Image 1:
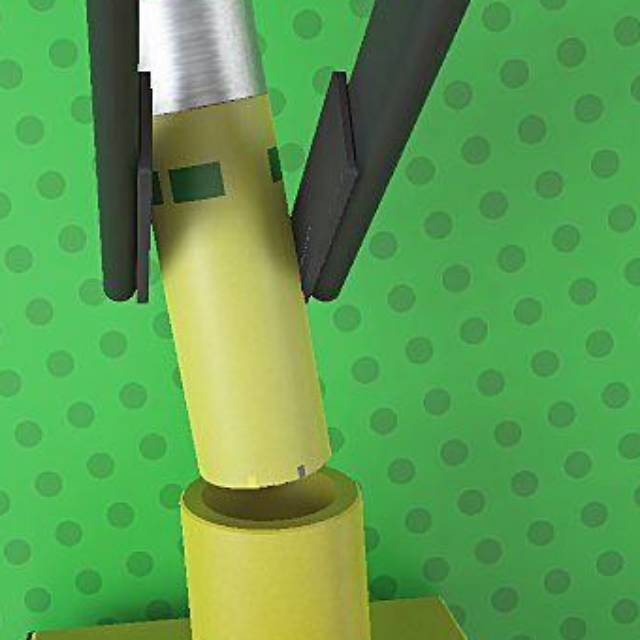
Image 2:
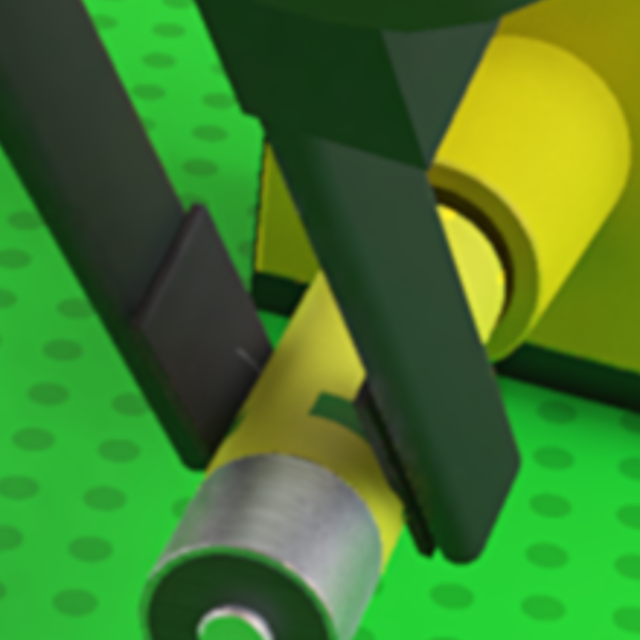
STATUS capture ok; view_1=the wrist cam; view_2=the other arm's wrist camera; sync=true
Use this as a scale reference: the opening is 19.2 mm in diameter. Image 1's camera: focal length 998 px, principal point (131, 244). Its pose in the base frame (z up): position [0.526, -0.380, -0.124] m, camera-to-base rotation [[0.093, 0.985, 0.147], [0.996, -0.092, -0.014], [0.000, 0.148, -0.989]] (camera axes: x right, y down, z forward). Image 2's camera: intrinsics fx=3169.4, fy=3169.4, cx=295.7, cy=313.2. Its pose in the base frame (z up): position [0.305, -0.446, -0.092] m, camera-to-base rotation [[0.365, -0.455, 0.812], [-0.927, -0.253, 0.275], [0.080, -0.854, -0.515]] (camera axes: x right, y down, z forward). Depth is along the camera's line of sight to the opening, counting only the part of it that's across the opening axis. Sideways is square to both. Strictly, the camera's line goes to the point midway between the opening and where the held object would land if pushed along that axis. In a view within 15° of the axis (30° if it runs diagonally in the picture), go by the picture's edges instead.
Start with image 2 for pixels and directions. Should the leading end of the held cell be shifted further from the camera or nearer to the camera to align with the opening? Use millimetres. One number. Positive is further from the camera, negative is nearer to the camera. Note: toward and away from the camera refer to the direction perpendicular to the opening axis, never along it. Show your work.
Image 2: tip at (417, 277), opening at (428, 265)
Image 1: tip at (265, 462), opening at (269, 491)
Let g be the gap along the axis, d the offset away from image 2's camera, and s the offset to the right in image 2
s ≈ -0.2 mm
In image 2 it looks 1.6 mm out along the axis: 0.55 g + 0.83 d = 1.6
In image 1 it looks 4.0 mm out along the axis: 0.92 g + 0.37 d + 0.13 s = 4.0
Solving: g = 4.9 mm, d = -1.3 mm
Answer: 1.3
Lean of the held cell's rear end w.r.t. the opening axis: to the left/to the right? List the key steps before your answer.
Tip at (417, 277)
50 mm back along its center line: (285, 540)
If it were straight, that would be at (233, 524)
The difference has a component of 51.2 px to the right
At about 11.07 px/mm, that's 51.2 / 11.07 = 4.6 mm
Its rear end leans asin(4.6 / 50) = 5° that way, so its tip points to the left
Answer: right
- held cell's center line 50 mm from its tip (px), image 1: (199, 105)
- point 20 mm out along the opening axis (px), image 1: (258, 354)
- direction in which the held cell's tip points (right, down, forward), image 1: [0.19, 0.97, 0.14]
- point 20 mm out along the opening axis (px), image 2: (361, 354)
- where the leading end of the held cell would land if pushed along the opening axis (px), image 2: (433, 257)
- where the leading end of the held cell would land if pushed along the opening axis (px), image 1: (267, 495)
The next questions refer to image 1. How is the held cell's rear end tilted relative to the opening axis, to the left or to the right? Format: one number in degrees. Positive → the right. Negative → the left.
-6
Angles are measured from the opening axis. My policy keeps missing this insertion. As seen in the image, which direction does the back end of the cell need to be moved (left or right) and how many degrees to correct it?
Right, 6 degrees
